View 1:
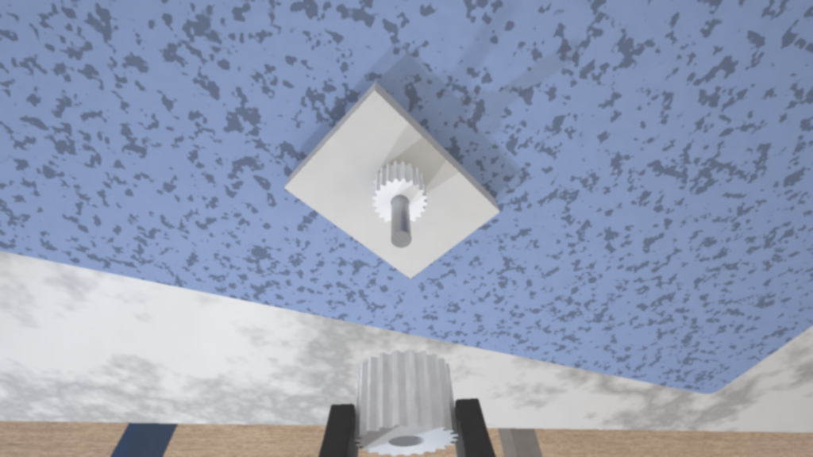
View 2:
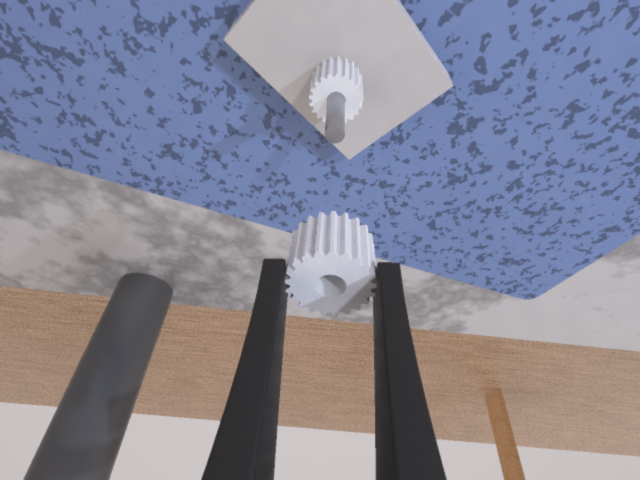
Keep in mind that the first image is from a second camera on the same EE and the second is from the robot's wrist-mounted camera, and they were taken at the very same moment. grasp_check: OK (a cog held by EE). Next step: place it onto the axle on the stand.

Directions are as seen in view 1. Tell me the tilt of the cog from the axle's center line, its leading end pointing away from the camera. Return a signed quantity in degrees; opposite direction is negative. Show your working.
Leading end at (403, 371)
20 mm back along its center line: (406, 439)
If it were straight, that would be at (405, 435)
The difference has a component of 6.0 px away from the camera
At about 1.74 px/mm, that's 6.0 / 1.74 = 3.4 mm
Its back end leans asin(3.4 / 20) = 10° that way, so its leading end points toward the camera
So: -10
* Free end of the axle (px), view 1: (401, 239)
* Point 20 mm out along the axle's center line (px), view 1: (402, 268)
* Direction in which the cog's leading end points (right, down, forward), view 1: [-0.04, -0.71, 0.70]
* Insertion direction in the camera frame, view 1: [-0.03, -0.58, 0.81]
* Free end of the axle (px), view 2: (334, 134)
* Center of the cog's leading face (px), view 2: (332, 244)
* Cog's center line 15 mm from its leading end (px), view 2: (330, 274)
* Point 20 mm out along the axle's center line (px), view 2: (333, 160)
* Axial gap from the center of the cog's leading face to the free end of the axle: 69.4 mm
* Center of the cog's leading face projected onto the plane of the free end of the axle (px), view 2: (336, 135)
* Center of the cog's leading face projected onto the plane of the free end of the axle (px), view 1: (399, 239)
